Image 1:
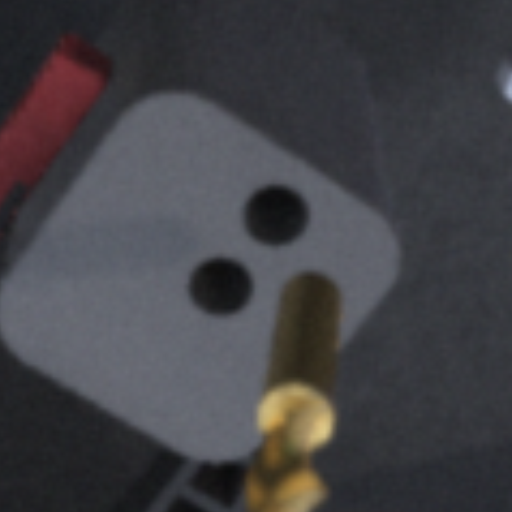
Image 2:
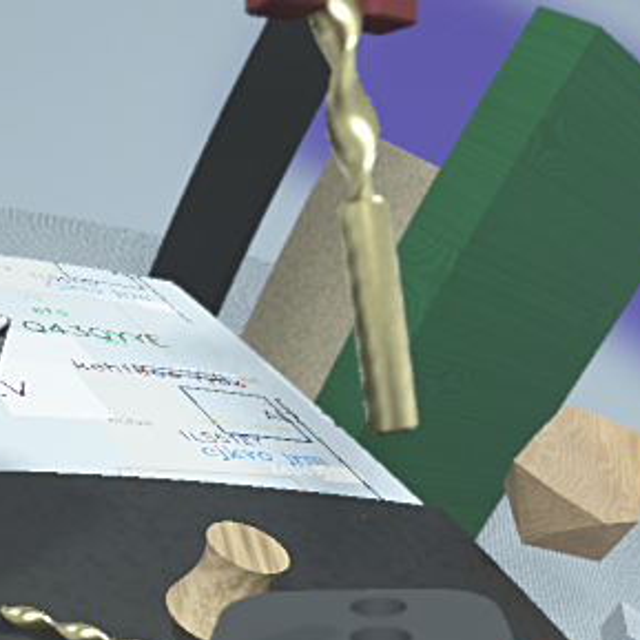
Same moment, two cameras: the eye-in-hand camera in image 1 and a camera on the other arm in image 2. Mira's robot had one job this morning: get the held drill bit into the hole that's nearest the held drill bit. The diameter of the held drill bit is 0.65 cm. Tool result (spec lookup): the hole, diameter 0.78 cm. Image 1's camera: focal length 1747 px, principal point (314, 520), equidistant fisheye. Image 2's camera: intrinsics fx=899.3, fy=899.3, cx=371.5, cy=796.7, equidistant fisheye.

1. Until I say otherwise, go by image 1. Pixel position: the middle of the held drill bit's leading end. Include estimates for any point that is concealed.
(311, 298)
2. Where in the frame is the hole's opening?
(275, 215)
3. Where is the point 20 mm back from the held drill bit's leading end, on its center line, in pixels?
(301, 374)
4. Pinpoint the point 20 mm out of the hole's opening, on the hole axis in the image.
(279, 290)
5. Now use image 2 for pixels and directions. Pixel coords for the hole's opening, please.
(378, 606)
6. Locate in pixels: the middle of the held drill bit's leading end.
(393, 431)
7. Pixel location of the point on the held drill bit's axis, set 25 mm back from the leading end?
(368, 242)
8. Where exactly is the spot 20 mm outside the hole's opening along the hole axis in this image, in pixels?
(377, 461)
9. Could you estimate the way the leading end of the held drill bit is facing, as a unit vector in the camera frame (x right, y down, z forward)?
[0.13, 0.85, 0.51]
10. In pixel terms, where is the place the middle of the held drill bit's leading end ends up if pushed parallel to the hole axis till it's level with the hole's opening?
(393, 600)
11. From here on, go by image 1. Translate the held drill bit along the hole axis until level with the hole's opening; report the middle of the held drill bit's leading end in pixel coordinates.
(303, 209)
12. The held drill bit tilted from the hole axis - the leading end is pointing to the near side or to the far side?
Far side
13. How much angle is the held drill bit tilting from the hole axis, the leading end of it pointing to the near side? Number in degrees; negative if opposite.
-6
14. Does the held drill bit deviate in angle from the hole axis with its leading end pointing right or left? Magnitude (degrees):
4 degrees right
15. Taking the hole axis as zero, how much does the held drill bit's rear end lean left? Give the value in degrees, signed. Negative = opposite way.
4
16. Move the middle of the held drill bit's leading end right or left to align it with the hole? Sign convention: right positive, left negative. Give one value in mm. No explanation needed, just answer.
-3
